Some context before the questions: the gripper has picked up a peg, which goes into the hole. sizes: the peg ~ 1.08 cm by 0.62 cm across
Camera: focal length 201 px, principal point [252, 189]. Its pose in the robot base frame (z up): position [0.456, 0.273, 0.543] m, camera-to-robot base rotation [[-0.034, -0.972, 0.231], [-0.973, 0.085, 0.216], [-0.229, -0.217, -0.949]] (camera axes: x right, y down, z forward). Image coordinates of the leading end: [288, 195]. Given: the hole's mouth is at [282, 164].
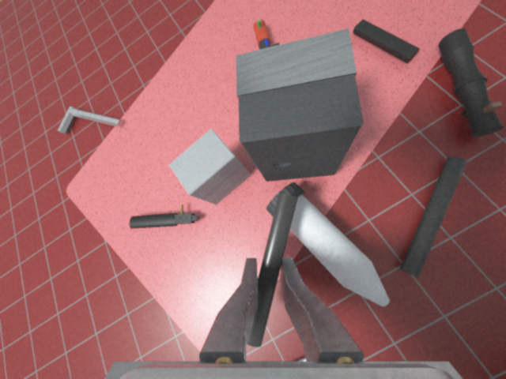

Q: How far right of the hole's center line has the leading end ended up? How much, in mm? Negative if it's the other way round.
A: 2.3

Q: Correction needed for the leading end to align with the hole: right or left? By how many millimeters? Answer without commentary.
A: 2.3 mm left

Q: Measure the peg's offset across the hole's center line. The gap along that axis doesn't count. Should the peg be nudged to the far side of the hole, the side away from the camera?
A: Yes

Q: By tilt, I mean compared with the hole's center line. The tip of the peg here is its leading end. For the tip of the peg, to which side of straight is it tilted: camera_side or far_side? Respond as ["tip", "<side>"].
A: ["tip", "camera_side"]

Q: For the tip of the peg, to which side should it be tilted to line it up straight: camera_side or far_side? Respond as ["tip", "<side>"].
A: ["tip", "far_side"]

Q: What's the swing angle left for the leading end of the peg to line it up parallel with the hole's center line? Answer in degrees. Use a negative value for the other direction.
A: 18

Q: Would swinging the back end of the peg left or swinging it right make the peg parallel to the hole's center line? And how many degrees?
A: 18 deg right

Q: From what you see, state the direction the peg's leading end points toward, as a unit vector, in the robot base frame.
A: [0.94, -0.31, 0.11]

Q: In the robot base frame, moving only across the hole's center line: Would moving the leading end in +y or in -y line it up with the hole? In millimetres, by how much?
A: 2.6 mm +y

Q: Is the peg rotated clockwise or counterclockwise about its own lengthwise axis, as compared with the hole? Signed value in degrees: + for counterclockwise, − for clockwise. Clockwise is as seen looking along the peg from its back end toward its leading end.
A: -13

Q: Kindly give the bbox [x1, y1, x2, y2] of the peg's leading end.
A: [279, 192, 298, 197]

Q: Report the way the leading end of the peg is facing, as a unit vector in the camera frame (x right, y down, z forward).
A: [0.25, -0.97, 0.05]

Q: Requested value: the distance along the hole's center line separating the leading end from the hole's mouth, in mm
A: 19.7

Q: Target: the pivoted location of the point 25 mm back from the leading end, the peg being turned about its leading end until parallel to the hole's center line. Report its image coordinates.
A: [292, 241]

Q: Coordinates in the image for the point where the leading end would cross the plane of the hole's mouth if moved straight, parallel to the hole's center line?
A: [286, 162]
